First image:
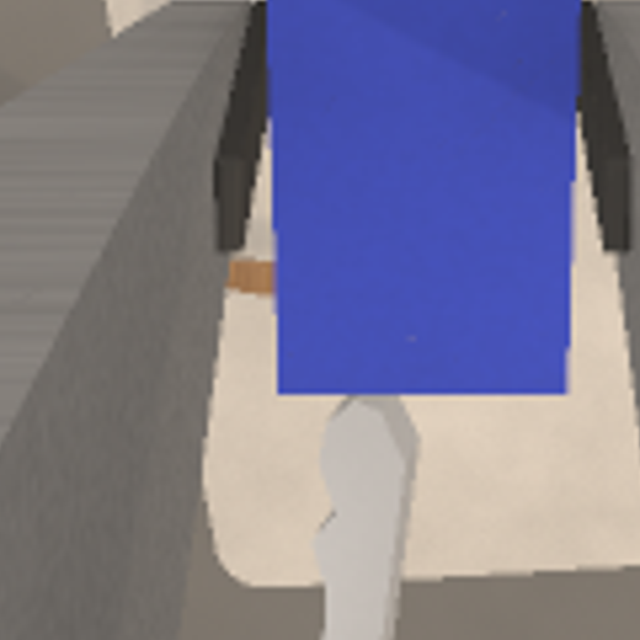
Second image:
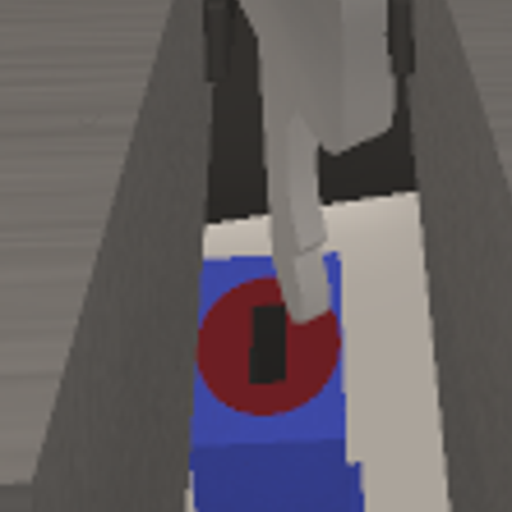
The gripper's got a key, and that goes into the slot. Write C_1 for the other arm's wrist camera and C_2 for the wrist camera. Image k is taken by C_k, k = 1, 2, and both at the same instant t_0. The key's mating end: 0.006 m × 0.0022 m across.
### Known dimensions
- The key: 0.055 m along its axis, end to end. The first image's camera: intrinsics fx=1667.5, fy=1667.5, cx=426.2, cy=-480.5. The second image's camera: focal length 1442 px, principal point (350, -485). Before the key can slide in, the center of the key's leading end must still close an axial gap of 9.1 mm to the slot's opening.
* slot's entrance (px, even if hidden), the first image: (423, 312)
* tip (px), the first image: (374, 393)
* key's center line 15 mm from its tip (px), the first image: (352, 573)
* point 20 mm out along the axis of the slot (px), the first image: (423, 570)
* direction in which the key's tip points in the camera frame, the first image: [0.11, -0.95, -0.30]
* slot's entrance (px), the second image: (268, 343)
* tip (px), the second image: (302, 305)
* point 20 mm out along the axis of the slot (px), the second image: (256, 179)
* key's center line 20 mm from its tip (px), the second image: (295, 154)
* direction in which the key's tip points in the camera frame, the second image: [0.01, 0.84, 0.54]
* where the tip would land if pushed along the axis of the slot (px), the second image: (306, 377)
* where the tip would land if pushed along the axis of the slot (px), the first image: (373, 274)
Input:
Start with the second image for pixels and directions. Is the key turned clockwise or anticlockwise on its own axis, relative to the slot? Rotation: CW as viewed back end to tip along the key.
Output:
anticlockwise
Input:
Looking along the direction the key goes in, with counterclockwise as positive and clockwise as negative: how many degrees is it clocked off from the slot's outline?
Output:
24.7°
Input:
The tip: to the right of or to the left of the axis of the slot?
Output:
right
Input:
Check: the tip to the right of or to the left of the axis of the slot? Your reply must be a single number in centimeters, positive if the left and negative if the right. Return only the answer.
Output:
-0.29
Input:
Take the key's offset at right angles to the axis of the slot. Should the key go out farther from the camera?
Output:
Yes
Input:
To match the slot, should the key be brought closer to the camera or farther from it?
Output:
Farther
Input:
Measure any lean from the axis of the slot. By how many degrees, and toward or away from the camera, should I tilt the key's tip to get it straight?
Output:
6.2 degrees, toward the camera.
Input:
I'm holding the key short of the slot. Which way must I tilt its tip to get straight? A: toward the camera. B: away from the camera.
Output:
A
